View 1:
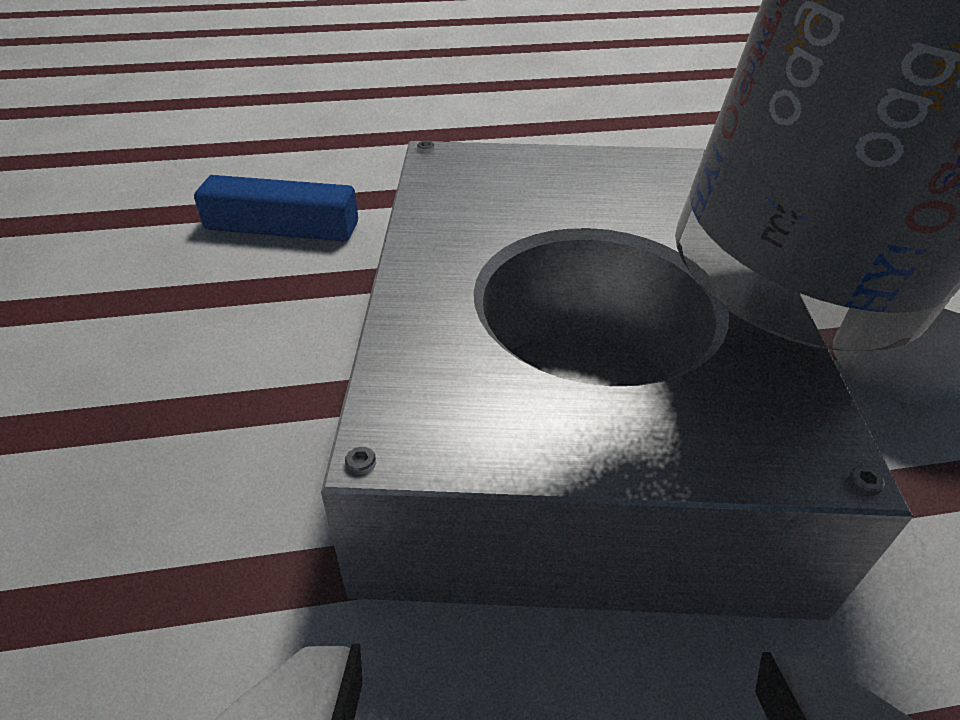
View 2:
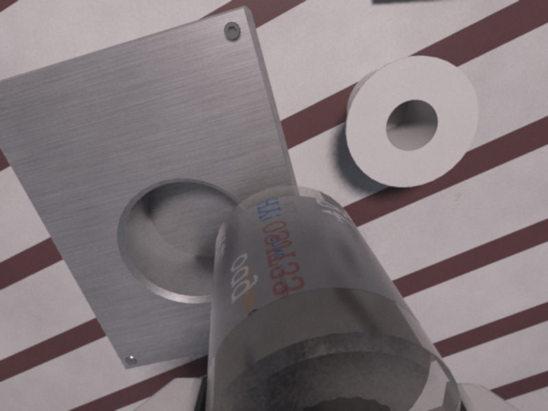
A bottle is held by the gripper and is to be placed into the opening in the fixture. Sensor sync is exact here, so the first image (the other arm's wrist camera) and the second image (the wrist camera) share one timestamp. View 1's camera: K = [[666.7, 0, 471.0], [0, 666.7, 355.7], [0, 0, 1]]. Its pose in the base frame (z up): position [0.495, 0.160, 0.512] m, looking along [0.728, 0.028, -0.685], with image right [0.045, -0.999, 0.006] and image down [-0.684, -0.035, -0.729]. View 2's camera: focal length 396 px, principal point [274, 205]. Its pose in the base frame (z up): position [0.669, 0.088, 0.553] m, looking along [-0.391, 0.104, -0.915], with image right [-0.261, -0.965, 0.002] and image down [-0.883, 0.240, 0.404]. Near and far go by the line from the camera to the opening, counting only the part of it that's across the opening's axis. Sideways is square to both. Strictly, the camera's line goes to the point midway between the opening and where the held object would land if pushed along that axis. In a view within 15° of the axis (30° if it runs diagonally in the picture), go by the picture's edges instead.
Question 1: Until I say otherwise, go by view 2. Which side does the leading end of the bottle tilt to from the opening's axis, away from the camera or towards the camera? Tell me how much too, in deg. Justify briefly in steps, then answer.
Leading end at [285, 249]
50 mm back along its center line: [315, 361]
If it were straight, that would be at [292, 362]
The difference has a component of 3.4 px towards the camera
At about 3.46 px/mm, that's 3.4 / 3.46 = 1.0 mm
Its back end leans asin(1.0 / 50) = 1° that way, so its leading end points away from the camera
Answer: 1 deg away
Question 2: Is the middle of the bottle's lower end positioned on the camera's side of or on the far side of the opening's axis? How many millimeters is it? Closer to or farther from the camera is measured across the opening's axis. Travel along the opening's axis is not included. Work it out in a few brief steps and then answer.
View 2: leading end at [285, 249], opening at [189, 245]
View 1: leading end at [795, 270], opening at [599, 296]
Let g be the gap along the axis, d the offset away from view 2's camera, and s the offset to the right in view 2
s ≈ 33.9 mm
In view 2 it looks -9.8 mm out along the axis: 0.53 g + 0.83 d - 0.18 s = -9.8
In view 1 it looks 10.5 mm out along the axis: 0.8 g - 0.59 d - 0.15 s = 10.5
Solving: g = 11.0 mm, d = -11.5 mm
Answer: 11.5 mm to the camera's side
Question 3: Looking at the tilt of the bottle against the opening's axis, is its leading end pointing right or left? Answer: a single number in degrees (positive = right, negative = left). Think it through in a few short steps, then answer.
Leading end at [285, 249]
50 mm back along its center line: [315, 361]
If it were straight, that would be at [292, 362]
The difference has a component of 22.5 px right
At about 4.41 px/mm, that's 22.5 / 4.41 = 5.1 mm
Its back end leans asin(5.1 / 50) = 6° that way, so its leading end points left
Answer: -6
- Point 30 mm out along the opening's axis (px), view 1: [622, 163]
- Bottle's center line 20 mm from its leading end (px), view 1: [848, 177]
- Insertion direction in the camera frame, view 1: [-0.01, 0.73, 0.68]
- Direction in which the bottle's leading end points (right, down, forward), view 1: [-0.11, 0.70, 0.70]
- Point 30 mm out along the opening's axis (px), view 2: [169, 294]
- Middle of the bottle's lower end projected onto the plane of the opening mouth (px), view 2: [285, 233]
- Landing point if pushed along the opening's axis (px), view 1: [776, 316]
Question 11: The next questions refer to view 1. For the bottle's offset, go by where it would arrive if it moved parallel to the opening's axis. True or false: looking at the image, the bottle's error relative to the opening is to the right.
True
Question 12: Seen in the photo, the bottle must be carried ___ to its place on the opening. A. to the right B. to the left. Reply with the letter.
B
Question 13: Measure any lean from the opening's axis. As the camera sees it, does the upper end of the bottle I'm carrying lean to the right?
Yes
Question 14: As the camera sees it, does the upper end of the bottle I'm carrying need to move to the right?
No
